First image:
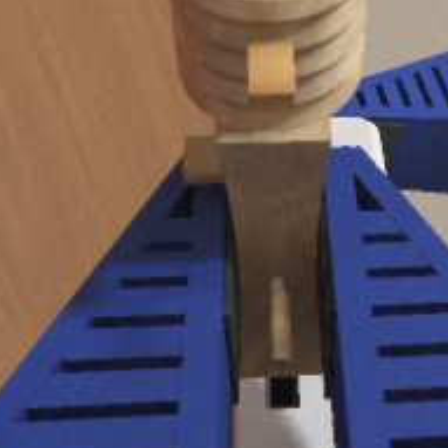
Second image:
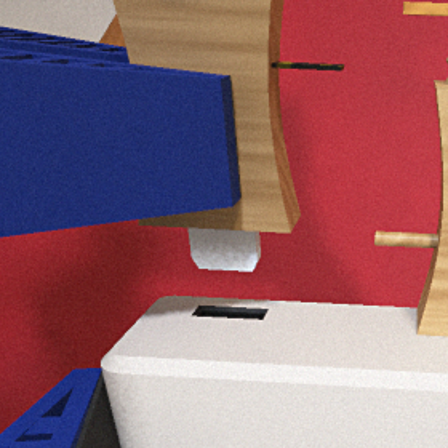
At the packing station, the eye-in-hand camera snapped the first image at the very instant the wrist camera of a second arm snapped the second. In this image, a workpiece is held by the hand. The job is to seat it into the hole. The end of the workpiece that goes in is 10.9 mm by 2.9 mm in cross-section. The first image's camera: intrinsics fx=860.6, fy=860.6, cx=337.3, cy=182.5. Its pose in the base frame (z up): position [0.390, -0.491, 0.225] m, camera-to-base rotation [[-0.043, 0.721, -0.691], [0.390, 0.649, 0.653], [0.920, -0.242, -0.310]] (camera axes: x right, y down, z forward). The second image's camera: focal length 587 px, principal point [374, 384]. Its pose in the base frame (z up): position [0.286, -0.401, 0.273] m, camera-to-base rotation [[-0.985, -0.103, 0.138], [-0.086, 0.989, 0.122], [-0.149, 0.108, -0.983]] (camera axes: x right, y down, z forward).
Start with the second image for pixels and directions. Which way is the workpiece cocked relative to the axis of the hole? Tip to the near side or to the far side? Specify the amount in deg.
0 degrees
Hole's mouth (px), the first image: [281, 368]
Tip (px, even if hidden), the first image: [279, 332]
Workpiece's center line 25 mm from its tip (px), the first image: [275, 203]
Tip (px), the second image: [227, 267]
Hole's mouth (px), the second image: [230, 312]
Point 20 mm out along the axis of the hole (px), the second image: [218, 196]
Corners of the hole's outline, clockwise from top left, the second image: [201, 306], [264, 310], [260, 318], [195, 314]
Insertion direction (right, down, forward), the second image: [-0.03, 0.85, 0.52]
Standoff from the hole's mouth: 8 mm
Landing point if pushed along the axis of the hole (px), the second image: [232, 312]
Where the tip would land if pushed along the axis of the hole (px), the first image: [280, 366]
